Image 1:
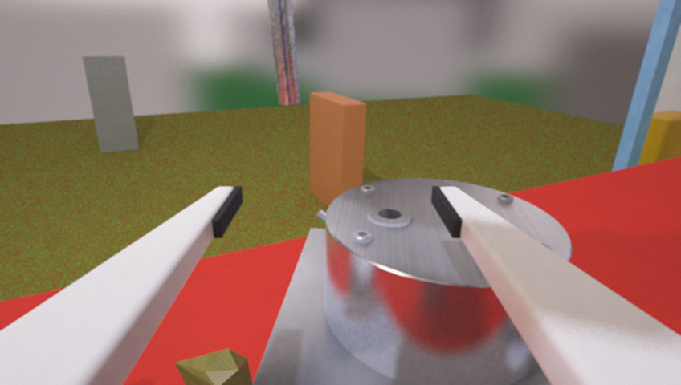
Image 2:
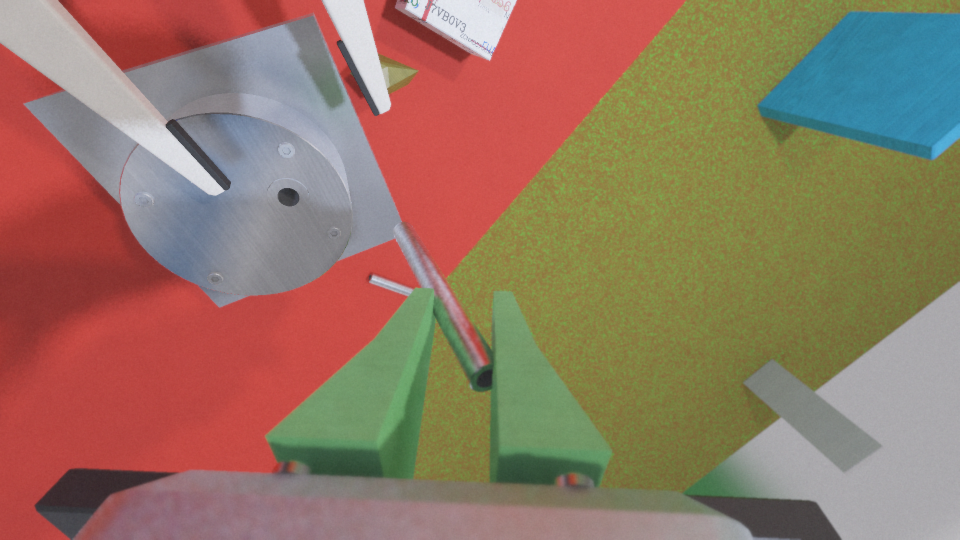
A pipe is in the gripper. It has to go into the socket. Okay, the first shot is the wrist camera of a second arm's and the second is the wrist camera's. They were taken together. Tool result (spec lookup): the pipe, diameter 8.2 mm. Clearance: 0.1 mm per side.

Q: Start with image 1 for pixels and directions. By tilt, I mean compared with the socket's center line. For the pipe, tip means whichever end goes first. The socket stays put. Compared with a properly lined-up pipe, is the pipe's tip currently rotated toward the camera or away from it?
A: The tip is rotated 3° away from the camera.

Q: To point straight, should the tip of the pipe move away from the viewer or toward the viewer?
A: toward

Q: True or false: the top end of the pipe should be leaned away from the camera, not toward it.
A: True

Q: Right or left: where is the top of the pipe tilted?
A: left

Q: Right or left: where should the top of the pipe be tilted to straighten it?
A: right

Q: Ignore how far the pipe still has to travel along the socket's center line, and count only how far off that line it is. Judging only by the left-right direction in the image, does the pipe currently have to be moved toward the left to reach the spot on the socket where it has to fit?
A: No

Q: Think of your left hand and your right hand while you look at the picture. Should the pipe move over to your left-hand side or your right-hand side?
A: It should move over to the right-hand side.

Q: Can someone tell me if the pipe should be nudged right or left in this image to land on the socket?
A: It should be nudged right.

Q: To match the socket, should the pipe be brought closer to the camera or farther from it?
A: Closer

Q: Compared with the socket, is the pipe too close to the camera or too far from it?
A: Too far
